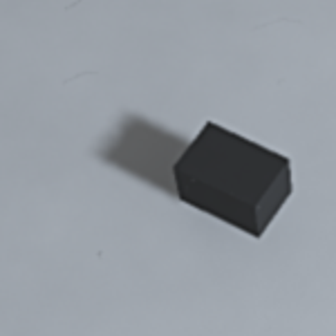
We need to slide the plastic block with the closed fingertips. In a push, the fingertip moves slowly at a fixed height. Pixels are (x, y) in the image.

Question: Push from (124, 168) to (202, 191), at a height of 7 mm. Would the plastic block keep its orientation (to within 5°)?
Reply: No
